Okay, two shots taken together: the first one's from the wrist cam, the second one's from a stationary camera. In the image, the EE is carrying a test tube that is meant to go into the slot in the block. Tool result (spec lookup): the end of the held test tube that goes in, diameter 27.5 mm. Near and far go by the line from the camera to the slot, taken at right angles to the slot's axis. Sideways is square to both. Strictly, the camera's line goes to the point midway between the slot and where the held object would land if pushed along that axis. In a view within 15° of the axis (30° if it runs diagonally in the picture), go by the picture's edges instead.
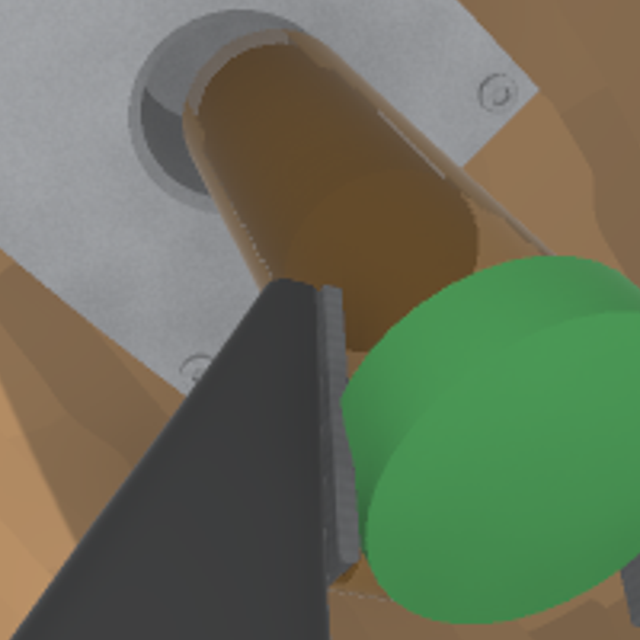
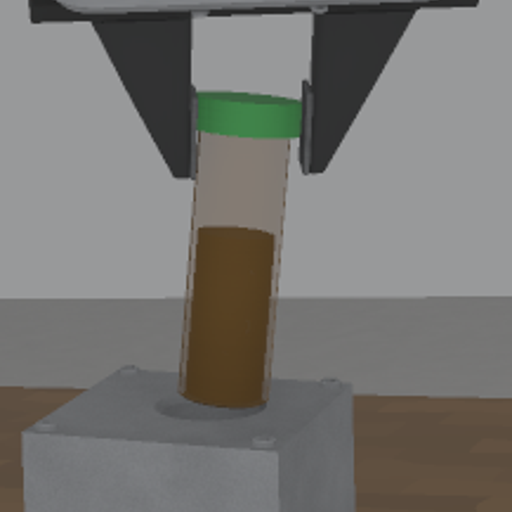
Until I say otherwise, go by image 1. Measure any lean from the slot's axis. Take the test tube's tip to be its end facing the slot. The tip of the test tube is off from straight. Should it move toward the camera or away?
away
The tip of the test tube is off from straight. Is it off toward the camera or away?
toward
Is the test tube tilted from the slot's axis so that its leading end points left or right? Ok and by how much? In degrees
5° left
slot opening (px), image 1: (237, 115)
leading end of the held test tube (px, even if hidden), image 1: (269, 112)
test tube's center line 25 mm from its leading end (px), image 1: (317, 177)
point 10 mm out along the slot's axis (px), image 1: (246, 137)
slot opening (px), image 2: (210, 405)
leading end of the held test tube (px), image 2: (223, 398)
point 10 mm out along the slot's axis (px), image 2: (209, 372)
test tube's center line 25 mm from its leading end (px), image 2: (229, 315)
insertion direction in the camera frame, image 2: [0.03, 1.00, 0.08]
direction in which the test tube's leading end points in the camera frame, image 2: [-0.08, 1.00, 0.06]
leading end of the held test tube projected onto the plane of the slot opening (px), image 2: (223, 403)
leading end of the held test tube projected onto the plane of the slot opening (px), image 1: (267, 109)
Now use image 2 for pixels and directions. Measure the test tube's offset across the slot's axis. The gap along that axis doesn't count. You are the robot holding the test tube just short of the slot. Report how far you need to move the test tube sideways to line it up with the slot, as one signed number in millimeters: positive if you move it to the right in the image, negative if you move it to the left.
-3.8 mm
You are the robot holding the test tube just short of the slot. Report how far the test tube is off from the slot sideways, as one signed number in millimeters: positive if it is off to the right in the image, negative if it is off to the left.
+3.8 mm
